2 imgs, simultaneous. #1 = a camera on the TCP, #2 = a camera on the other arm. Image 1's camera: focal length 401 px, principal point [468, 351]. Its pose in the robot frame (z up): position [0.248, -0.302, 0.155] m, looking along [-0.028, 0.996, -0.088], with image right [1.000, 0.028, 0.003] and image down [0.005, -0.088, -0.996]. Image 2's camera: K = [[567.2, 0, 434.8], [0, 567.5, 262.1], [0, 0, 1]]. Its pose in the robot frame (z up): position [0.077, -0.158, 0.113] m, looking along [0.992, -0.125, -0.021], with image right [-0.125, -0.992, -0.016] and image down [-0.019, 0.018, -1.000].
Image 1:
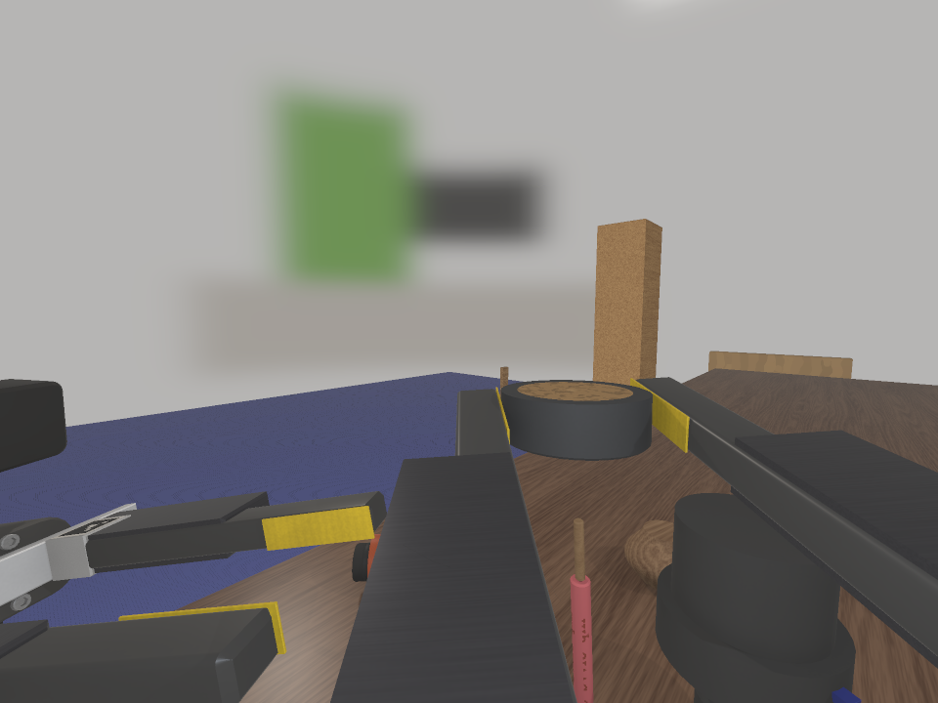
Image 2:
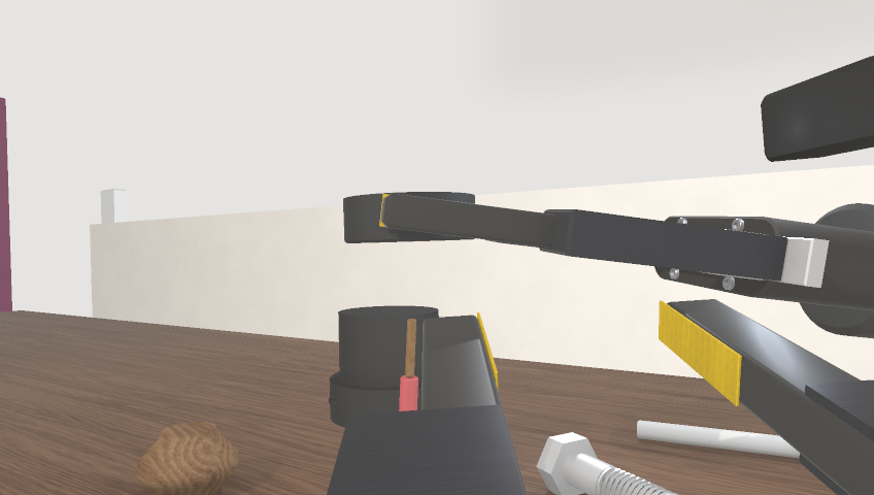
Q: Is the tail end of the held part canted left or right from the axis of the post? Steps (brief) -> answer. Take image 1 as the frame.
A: Leading end at [572, 437]
10 mm back along its center line: [573, 406]
If it were straight, that would be at [571, 407]
The difference has a component of 1.2 px right
At about 3.21 px/mm, that's 1.2 / 3.21 = 0.4 mm
Its tail end leans asin(0.4 / 10) = 2° that way, so its leading end points left
So: right
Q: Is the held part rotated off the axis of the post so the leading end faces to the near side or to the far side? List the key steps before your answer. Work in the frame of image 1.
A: If it were straight, the held part would be seen about 70° from end-on
It's seen about 74° from end-on
Its tail end leans 74 - 70 = 4° to the far side, so its leading end points to the near side
So: near side
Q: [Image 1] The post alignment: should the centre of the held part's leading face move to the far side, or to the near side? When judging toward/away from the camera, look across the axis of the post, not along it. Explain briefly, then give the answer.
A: Image 1: leading end at [572, 437], post at [578, 520]
Image 2: leading end at [410, 241], post at [412, 319]
Let g be the gap along the axis, d the offset away from image 1's camera, and s the offset to the right in image 1
s ≈ -1.0 mm
In image 1 it looks 24.8 mm out along the axis: 0.86 g + 0.51 d = 24.8
In image 2 it looks -1.6 mm across the axis (right is positive): -0.99 d + 0.13 s = -1.6
Solving: g = 28.0 mm, d = 1.5 mm
So: near side
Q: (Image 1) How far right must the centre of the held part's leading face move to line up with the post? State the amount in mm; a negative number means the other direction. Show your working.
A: Leading end at [572, 437], post at [578, 520]
Gap along the axis ≈ 28.0 mm
Pushed straight on, it lands at [575, 517]
Its miss has a component of 3.3 px left
Scale that way ≈ 3.13 px/mm
Offset = 3.3 / 3.13 = 1.1 mm
So: 1.1
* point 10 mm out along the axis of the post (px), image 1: [577, 491]
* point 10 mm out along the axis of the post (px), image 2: [413, 291]
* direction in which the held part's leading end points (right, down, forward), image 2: [0.03, 1.00, 0.03]
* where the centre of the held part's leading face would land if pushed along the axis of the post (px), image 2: [407, 319]
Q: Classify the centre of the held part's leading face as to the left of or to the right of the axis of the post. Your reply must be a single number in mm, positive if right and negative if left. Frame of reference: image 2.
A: -1.6
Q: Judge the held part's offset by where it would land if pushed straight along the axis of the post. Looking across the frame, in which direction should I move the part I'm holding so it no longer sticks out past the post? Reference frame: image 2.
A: To the right.
